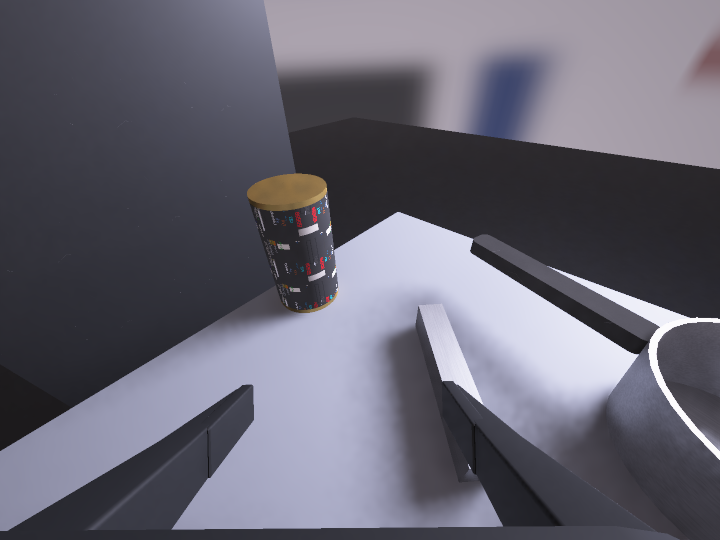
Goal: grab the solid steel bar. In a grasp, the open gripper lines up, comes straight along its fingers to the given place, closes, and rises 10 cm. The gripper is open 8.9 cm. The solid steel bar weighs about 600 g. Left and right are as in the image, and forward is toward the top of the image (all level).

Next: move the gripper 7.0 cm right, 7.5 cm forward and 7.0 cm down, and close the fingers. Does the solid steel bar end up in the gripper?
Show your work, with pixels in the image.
Open fingertips: (385, 348) and (489, 346)
Their height above the table: 1.1 cm
Way in: clear.
The fingers overlap it by 3.6 cm from their tips.
Width at the pads: 2.3 cm
Once gripped, the pads press on it head-on.
Weight: about 600 g
Center of mass: (448, 376)
The pads can hold that.
Answer: Yes.
